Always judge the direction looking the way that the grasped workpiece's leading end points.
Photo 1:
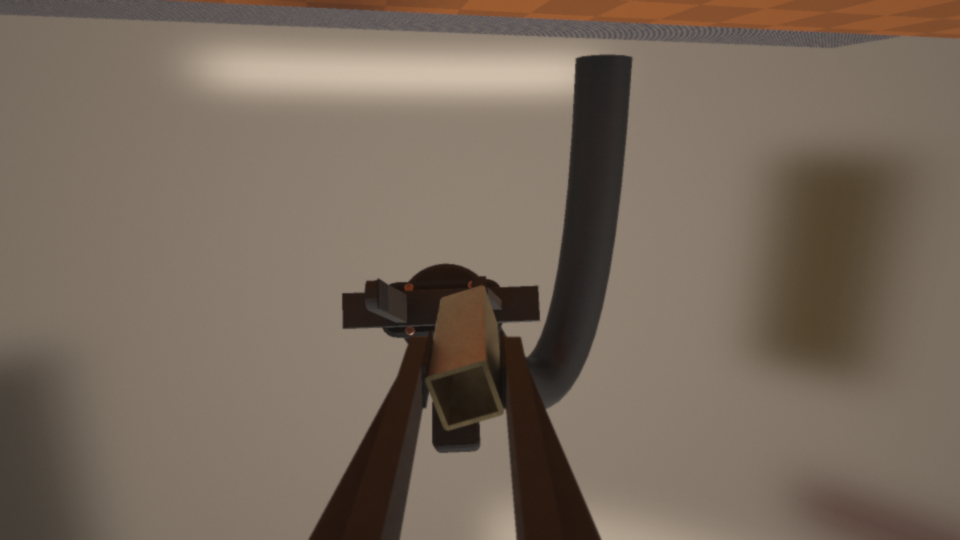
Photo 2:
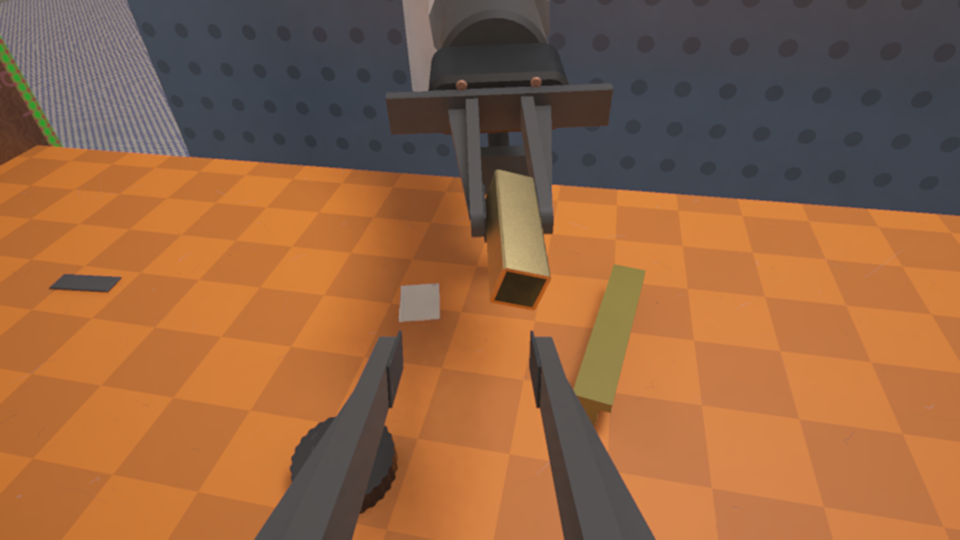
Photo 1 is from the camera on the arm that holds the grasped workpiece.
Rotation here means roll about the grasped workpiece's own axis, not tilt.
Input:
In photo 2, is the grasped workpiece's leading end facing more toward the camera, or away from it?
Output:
toward
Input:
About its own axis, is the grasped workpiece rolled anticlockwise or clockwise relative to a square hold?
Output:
anticlockwise
